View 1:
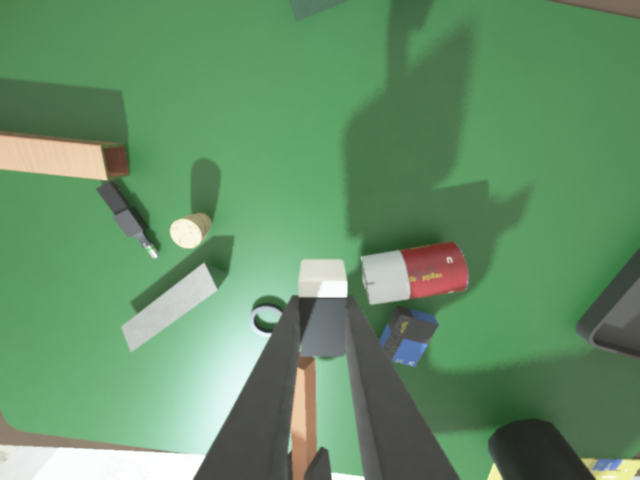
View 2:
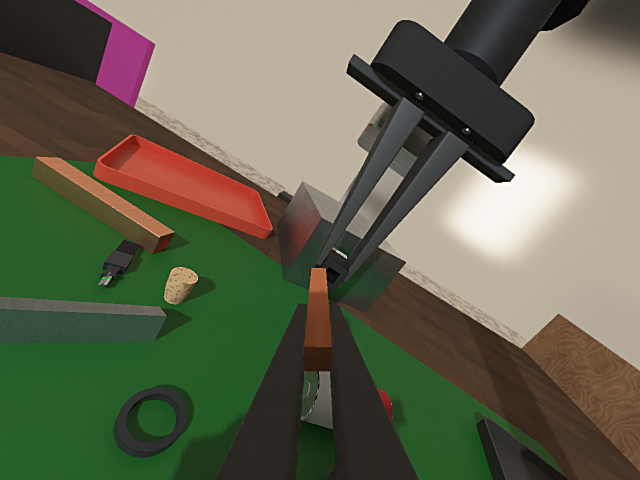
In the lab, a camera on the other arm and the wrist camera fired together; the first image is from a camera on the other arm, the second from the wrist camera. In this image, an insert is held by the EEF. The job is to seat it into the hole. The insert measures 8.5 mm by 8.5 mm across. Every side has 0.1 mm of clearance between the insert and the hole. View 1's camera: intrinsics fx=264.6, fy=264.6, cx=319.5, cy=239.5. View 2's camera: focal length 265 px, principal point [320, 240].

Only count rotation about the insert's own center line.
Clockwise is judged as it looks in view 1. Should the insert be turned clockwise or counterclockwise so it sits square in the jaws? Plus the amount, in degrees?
0 degrees

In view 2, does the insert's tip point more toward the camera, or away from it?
Away
